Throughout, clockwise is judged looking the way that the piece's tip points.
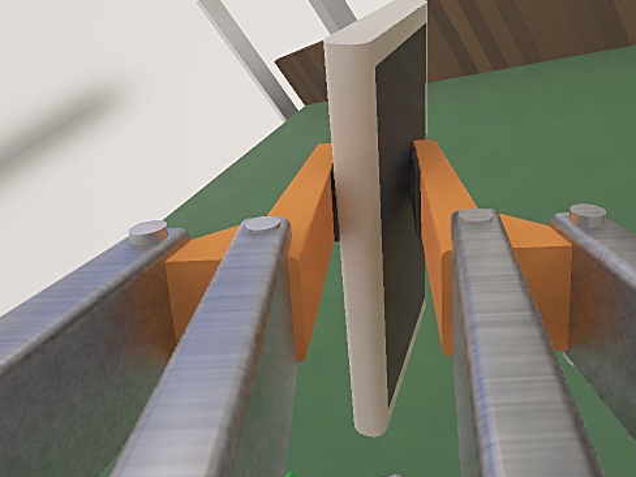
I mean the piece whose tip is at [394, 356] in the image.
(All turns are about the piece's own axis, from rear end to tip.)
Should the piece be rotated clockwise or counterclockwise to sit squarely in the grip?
Counterclockwise
